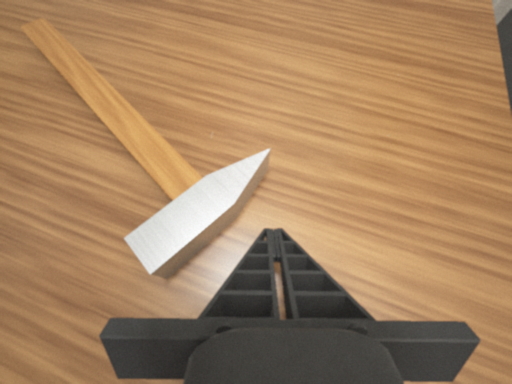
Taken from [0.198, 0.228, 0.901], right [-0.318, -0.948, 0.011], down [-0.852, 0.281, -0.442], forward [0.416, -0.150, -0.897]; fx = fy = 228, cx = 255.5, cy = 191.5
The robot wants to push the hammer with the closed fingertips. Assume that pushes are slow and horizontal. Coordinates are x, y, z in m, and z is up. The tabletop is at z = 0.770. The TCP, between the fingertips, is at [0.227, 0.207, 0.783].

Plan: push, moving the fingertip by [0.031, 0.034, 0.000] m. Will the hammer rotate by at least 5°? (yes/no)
no

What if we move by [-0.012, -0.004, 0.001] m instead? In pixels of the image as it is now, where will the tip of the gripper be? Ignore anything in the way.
[289, 248]

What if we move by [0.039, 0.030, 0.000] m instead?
[202, 184]

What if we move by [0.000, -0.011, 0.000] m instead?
[291, 225]

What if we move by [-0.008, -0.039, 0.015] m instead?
[355, 213]
